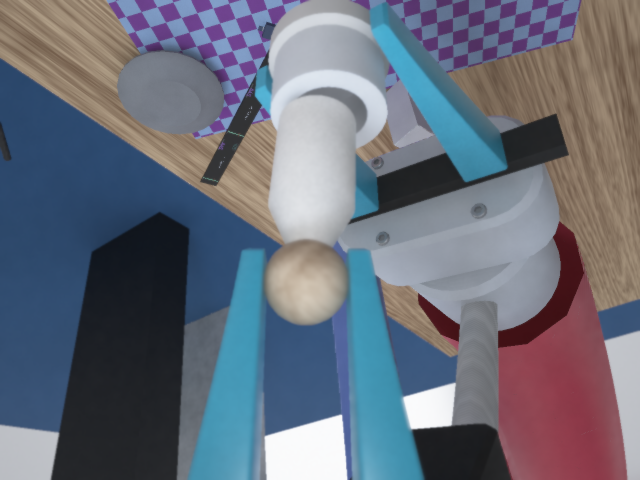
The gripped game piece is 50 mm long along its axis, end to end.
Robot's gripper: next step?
Tilt the gripped game piece's back end 2° right and 2° away from the camera, pivoting on its leading end. Shift the gripped game piece 3 mm right. Then slide it straight in.

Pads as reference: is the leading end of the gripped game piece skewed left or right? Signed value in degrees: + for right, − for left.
3

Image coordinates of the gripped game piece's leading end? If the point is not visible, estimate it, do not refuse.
(317, 123)

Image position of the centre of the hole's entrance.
(328, 116)

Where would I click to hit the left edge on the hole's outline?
(290, 115)

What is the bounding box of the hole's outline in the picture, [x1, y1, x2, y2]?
[290, 86, 367, 141]

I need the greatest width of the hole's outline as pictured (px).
77 px

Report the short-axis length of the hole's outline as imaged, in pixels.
55 px

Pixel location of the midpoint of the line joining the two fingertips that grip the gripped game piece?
(306, 256)

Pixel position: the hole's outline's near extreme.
(329, 86)

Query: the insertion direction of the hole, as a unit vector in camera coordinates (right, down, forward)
[0.01, -0.87, 0.49]

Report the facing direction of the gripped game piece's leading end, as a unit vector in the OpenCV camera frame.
[0.04, -0.85, 0.53]

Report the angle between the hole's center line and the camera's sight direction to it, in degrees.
46°

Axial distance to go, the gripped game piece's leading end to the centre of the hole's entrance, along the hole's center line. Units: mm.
2 mm

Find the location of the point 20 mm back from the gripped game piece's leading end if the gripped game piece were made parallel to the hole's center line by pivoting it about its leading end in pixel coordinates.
(316, 193)

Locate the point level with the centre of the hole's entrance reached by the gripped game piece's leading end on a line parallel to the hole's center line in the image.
(317, 116)

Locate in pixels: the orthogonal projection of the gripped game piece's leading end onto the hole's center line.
(328, 123)
